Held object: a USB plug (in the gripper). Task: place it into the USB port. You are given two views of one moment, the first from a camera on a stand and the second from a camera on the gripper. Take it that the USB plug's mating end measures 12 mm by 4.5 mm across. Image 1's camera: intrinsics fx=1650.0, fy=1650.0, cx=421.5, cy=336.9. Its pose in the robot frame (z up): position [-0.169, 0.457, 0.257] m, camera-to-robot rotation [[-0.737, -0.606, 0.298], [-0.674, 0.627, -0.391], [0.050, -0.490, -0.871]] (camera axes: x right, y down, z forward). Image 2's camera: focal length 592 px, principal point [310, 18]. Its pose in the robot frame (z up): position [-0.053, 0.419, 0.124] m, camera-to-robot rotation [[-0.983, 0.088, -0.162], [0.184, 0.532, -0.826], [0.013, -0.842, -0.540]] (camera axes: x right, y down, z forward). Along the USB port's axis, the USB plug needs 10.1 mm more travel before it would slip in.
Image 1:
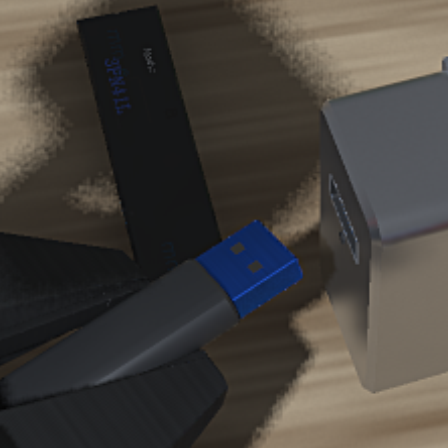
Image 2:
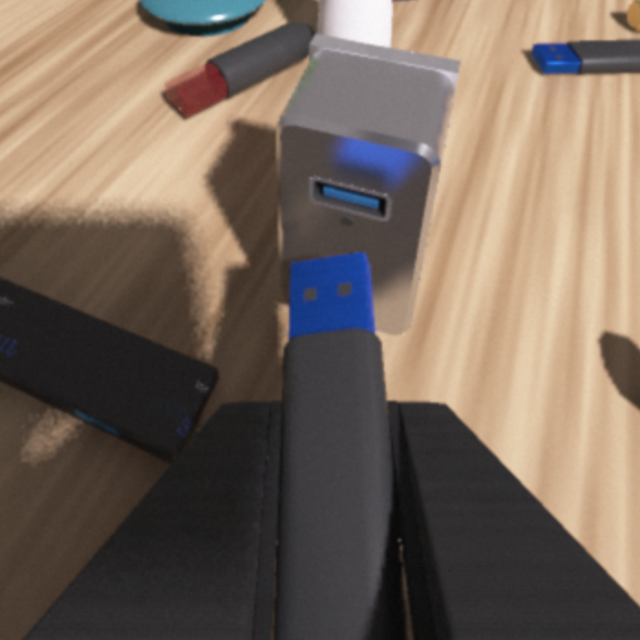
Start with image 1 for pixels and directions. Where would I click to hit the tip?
[280, 247]

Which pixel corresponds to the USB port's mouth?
[343, 218]

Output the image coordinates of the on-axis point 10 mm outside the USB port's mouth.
[281, 235]

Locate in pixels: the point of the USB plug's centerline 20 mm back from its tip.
[172, 317]

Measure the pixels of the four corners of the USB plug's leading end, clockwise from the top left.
[257, 217], [297, 258], [304, 277], [264, 237]

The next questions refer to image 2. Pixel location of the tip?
[330, 263]

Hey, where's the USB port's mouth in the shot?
[349, 199]

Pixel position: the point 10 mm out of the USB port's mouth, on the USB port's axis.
[333, 248]

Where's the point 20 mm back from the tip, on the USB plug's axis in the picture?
[334, 406]

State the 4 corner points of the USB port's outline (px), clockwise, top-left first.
[314, 179], [387, 198], [384, 218], [313, 199]

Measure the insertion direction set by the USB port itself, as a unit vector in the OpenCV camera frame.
[0.30, -0.51, 0.80]

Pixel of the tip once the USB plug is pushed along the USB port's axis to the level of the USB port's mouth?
[346, 214]

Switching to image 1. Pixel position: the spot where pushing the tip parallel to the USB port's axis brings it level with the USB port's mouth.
[342, 231]

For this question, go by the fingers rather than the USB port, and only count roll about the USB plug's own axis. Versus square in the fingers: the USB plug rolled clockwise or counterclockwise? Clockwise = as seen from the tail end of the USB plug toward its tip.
counterclockwise

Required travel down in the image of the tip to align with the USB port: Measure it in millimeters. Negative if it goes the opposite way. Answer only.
-1.8

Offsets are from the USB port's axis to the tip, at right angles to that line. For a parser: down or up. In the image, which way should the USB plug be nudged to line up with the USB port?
up

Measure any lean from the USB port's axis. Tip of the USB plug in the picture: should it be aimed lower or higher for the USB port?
lower

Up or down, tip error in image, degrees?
Up 18°

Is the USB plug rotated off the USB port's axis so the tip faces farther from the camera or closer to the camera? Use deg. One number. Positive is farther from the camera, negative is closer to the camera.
5

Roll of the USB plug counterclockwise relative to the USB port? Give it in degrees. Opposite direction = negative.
16

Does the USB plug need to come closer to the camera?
Yes.

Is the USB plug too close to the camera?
No.

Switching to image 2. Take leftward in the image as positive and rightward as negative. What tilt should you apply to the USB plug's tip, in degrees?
-18°

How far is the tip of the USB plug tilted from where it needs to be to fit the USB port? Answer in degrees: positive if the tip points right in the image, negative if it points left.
-18°
